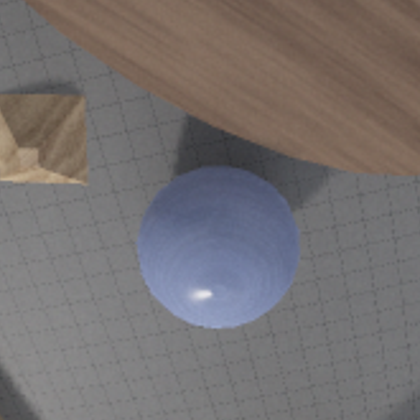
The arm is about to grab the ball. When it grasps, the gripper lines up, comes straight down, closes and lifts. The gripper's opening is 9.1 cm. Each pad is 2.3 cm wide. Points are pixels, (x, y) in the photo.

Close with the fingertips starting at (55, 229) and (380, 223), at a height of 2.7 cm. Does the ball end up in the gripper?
Yes.
